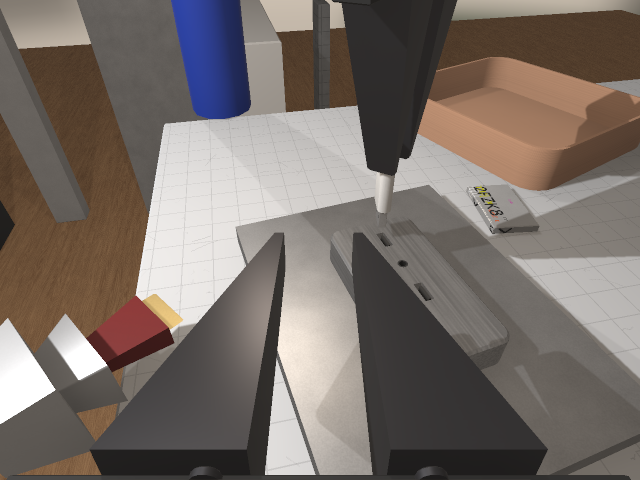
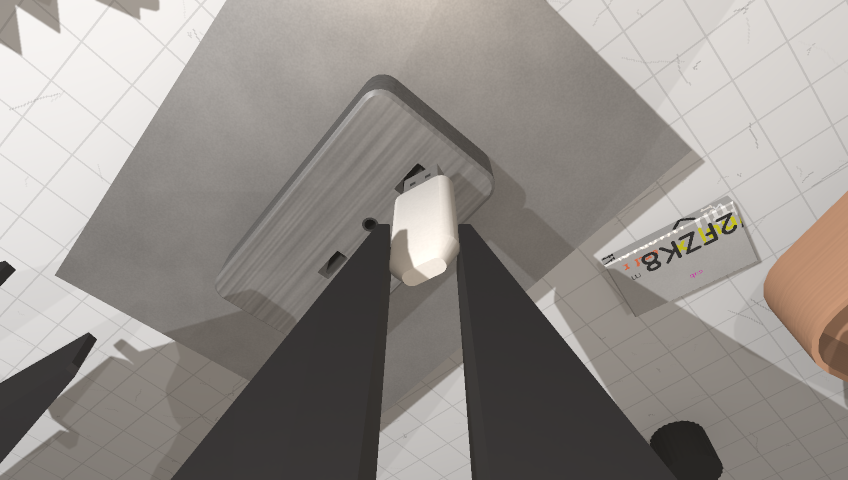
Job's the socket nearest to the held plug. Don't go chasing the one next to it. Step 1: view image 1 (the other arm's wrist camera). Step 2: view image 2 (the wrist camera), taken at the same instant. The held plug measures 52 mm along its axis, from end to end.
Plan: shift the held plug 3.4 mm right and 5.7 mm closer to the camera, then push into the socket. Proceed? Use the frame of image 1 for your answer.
No. Turn the held plug 19.0 degrees counterclockwise, as seen from its rear end. Then make that move, and push it straight in.
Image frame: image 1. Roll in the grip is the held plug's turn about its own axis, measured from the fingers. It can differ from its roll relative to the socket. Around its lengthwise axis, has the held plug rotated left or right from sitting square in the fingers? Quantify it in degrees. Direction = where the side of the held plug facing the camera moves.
Right, 30.6 degrees
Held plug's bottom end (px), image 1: [380, 221]
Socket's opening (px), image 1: [384, 239]
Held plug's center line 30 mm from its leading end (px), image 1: [385, 176]
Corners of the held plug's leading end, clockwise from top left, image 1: [375, 215], [383, 215], [385, 227], [378, 227]
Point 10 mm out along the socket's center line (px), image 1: [386, 226]
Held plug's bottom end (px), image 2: [424, 177]
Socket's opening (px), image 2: [411, 180]
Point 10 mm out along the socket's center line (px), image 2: [410, 194]
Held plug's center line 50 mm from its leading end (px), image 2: [424, 267]
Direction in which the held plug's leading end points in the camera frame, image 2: [0.00, -0.52, 0.85]
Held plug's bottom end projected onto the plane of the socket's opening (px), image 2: [424, 166]
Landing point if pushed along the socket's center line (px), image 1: [379, 232]
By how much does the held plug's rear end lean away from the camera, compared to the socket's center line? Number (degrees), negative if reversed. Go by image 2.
0.0
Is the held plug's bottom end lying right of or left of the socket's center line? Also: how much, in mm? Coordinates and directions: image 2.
Right, 4.1 mm
